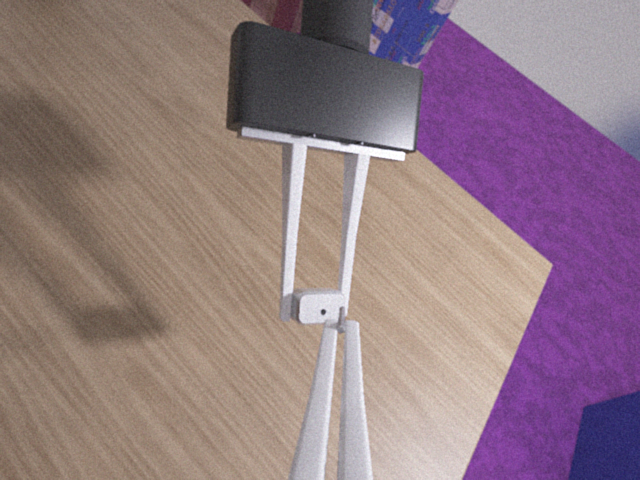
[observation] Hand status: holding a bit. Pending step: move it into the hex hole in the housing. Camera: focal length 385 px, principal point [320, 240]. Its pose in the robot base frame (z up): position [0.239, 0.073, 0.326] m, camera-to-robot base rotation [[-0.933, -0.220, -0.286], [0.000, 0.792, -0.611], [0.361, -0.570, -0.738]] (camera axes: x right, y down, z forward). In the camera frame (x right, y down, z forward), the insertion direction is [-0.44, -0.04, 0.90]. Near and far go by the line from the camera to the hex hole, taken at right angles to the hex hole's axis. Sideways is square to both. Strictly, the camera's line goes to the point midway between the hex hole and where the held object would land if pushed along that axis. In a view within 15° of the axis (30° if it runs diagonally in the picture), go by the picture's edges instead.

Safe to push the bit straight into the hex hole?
Not yet. Swing the bit's tail end 14° up in the image and 27° farther from the camera, pivoting on its leading end. Move the bit 6.4 mm down in the image and 3.8 mm farther from the camera. Then slide it straight in.

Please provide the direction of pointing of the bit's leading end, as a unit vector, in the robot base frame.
[-0.34, -0.66, -0.67]

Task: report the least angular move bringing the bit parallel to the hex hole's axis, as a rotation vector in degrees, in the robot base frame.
[8, -23, 18]

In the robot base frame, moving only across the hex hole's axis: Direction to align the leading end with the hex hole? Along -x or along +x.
-x

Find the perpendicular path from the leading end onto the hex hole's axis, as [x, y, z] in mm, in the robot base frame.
[-2.3, 5.5, -4.5]

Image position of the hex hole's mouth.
[323, 312]

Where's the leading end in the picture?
[342, 309]

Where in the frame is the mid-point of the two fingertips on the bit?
[341, 323]

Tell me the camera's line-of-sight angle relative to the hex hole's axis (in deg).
29

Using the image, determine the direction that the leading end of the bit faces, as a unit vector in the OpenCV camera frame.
[0.07, -0.06, 1.00]

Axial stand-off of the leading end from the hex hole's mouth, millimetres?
26.4 mm

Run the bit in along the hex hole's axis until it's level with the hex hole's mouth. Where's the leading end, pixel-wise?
[322, 300]

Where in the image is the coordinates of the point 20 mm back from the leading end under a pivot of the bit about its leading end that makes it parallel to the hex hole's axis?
[360, 316]
